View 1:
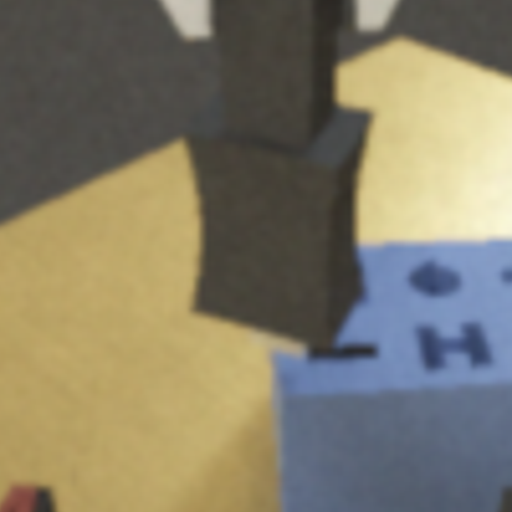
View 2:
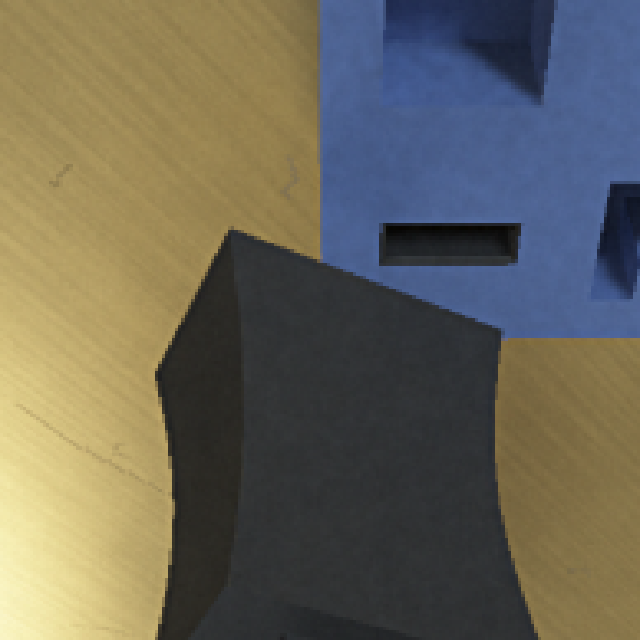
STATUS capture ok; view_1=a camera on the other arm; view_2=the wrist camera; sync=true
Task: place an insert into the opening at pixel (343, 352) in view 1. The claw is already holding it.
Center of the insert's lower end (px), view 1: (278, 347)
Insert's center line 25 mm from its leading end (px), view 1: (279, 249)
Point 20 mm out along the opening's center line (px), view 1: (345, 273)
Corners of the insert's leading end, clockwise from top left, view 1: (254, 337), (305, 351), (301, 357), (250, 343)
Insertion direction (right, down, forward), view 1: [0.03, 0.85, 0.53]
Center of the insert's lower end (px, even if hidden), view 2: (322, 272)
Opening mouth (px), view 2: (449, 244)
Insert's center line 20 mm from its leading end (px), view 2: (328, 408)
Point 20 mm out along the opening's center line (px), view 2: (463, 369)
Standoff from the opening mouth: 3 mm
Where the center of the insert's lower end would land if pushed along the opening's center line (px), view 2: (322, 254)
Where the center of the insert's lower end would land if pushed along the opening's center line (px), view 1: (278, 359)

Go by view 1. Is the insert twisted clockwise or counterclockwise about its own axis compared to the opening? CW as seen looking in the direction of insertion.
Clockwise

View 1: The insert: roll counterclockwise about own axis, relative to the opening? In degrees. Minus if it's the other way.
-26

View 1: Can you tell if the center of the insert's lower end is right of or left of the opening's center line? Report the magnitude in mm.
Left, 13 mm

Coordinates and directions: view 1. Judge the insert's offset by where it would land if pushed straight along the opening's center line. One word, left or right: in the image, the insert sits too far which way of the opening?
left

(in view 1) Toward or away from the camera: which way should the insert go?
Away from the camera

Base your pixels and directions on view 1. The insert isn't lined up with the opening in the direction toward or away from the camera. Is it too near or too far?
Too near

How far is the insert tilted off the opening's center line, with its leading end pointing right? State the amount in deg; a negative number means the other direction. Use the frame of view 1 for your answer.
-1

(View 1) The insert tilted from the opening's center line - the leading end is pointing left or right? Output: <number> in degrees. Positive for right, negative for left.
-1

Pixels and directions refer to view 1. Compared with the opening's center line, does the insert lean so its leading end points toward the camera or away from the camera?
Away

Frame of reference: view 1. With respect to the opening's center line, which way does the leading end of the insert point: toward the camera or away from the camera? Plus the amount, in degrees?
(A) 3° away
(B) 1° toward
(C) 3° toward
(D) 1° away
A
